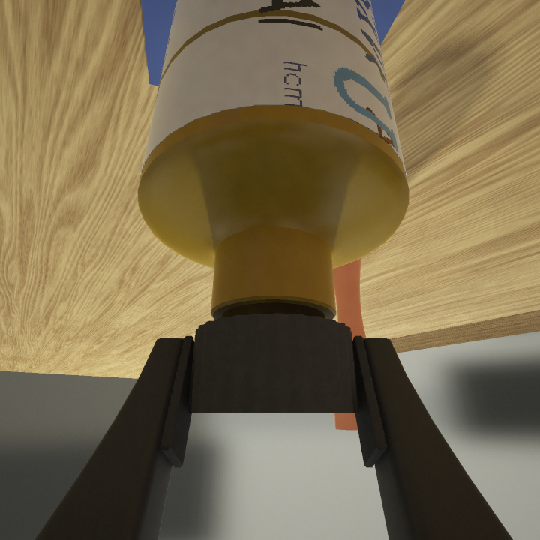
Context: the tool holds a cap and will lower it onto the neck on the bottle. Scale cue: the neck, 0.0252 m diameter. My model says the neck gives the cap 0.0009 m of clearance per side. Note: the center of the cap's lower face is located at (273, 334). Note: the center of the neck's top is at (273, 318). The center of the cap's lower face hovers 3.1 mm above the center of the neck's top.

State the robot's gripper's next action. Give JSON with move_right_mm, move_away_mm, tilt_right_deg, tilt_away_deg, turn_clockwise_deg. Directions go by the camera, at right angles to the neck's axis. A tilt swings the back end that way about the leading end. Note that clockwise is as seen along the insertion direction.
{"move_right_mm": 0.0, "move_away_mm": -0.8, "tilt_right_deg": 0, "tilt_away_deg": 0, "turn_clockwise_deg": 0}
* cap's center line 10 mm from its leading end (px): (273, 387)
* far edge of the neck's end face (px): (273, 331)
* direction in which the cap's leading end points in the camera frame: [0.00, -0.92, 0.40]
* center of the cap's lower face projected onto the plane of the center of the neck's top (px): (273, 319)
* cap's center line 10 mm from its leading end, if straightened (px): (273, 387)
